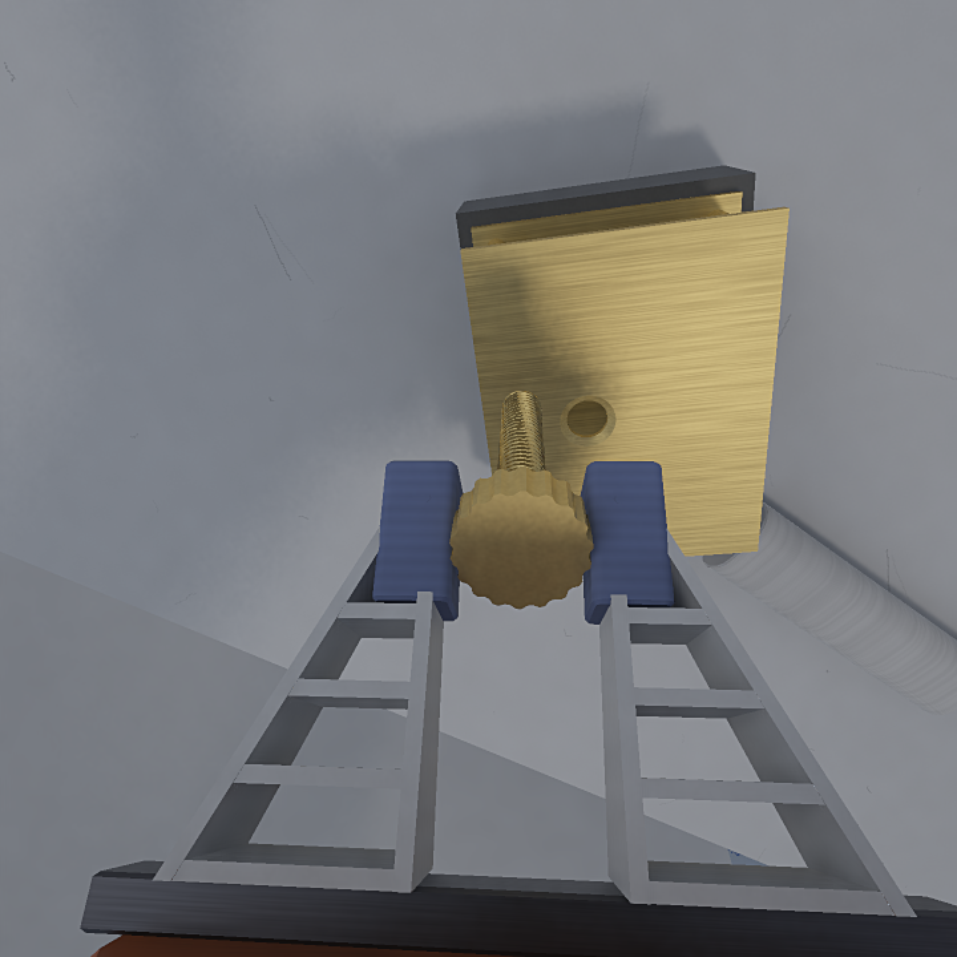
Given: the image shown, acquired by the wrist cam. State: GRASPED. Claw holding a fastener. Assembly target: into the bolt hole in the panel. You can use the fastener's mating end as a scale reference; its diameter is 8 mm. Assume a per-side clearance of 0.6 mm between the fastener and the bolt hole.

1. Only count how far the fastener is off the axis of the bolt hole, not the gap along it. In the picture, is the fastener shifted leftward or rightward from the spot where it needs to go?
It's shifted leftward.
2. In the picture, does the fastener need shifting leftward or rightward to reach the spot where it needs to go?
It needs shifting rightward.
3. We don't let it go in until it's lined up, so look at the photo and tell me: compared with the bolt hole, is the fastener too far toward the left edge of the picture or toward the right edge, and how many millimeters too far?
Toward the left edge, 13.5 mm
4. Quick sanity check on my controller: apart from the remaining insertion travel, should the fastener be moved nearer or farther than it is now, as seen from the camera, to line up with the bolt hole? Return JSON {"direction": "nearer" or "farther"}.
{"direction": "farther"}
